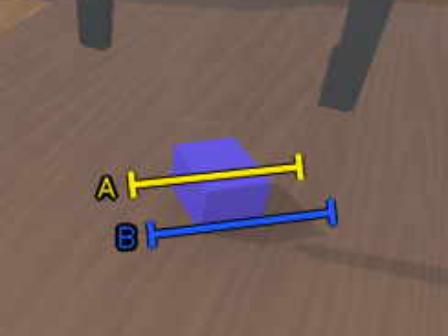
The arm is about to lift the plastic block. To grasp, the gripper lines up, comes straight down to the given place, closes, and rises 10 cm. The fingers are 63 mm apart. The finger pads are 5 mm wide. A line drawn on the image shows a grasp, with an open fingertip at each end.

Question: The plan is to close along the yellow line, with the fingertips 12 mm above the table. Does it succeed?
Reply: Yes.
